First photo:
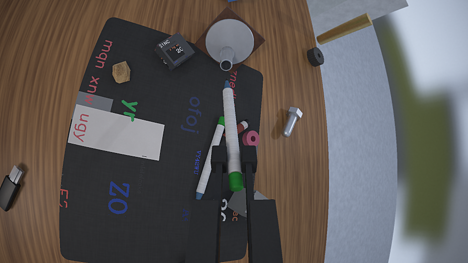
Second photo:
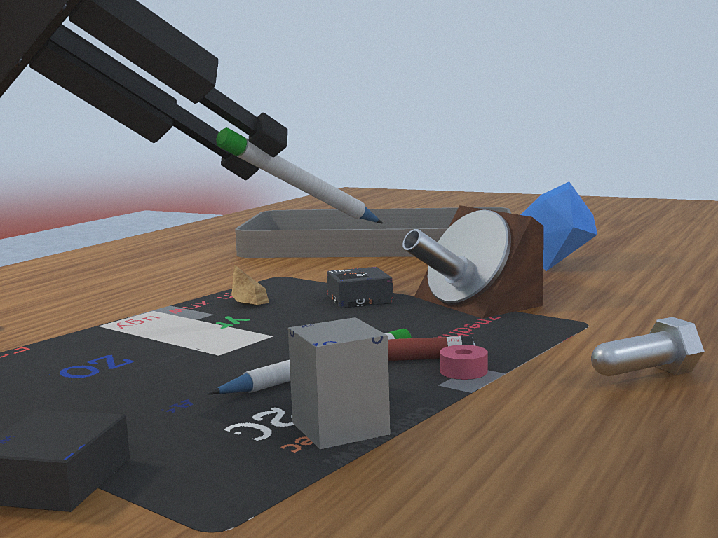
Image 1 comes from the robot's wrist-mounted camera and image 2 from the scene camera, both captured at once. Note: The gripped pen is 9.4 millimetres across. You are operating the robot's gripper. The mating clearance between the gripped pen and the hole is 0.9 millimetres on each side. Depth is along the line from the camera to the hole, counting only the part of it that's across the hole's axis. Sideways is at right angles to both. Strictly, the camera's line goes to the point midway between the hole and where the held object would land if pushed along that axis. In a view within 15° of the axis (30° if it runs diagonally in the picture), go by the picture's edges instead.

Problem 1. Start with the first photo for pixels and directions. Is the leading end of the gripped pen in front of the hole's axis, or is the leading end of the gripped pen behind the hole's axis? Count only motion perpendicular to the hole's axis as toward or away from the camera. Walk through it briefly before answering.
The first photo: leading end at [226, 78], hole at [226, 65]
The second photo: leading end at [382, 223], hole at [411, 239]
Let g be the gap along the axis, d the offset away from the first photo's camera, and s the offset to the right in the first photo
s ≈ 1.6 mm
In the first photo it looks 12.9 mm out along the axis: 0.37 g + 0.93 d - 0.01 s = 12.9
In the second photo it looks 18.1 mm out along the axis: 0.82 g - 0.43 d - 0.38 s = 18.1
Solving: g = 24.9 mm, d = 4.0 mm
=> Behind
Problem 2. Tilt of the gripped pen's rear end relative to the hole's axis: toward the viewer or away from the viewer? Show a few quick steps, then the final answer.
If it were straight, the gripped pen would be seen about 25° from end-on
It's seen about 38° from end-on
Its rear end leans 38 - 25 = 13° away from the viewer, so its leading end points toward the viewer
=> Away
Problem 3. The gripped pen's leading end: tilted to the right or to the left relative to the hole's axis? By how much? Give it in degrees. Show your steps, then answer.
Leading end at [226, 78]
50 mm back along its center line: [229, 114]
If it were straight, that would be at [224, 104]
The difference has a component of 6.0 px to the right
At about 1.22 px/mm, that's 6.0 / 1.22 = 4.9 mm
Its rear end leans asin(4.9 / 50) = 6° that way, so its leading end points to the left
=> Left, 6°
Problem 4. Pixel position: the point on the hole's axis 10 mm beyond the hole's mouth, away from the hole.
[225, 68]
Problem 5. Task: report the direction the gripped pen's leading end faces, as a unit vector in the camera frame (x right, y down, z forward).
[-0.08, -0.79, 0.61]
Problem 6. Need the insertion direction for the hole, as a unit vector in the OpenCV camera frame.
[0.00, -0.64, 0.77]
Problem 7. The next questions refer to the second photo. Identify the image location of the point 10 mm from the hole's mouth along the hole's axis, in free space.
[399, 231]
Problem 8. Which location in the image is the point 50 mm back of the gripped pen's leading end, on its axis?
[320, 189]
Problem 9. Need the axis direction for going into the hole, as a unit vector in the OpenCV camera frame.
[0.71, 0.44, 0.55]
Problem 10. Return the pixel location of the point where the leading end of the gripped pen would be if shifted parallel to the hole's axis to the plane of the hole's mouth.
[413, 243]
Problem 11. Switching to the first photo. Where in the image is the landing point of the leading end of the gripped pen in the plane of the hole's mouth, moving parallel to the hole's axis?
[227, 68]
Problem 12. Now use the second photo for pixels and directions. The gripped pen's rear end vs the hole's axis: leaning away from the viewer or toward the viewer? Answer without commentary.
Toward
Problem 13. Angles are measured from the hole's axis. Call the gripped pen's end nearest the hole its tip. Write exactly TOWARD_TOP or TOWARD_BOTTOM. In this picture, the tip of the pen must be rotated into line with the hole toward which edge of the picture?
TOWARD_BOTTOM
